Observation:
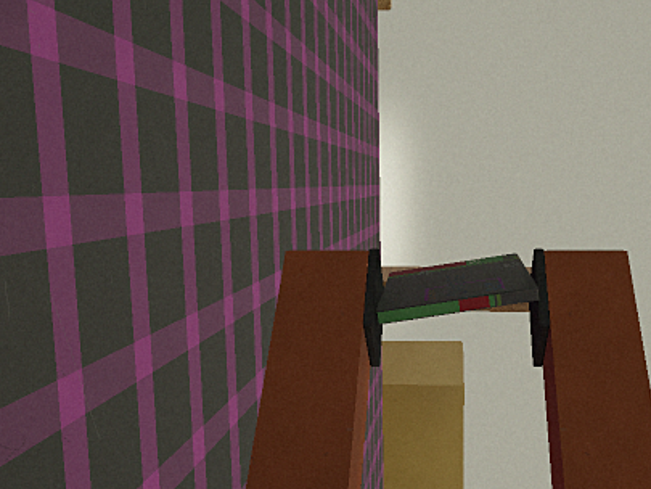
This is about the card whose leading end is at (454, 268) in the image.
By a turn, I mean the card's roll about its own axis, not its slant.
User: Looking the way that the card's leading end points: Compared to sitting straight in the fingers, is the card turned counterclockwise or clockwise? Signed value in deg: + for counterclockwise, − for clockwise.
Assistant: 9

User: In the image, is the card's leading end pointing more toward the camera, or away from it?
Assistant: away
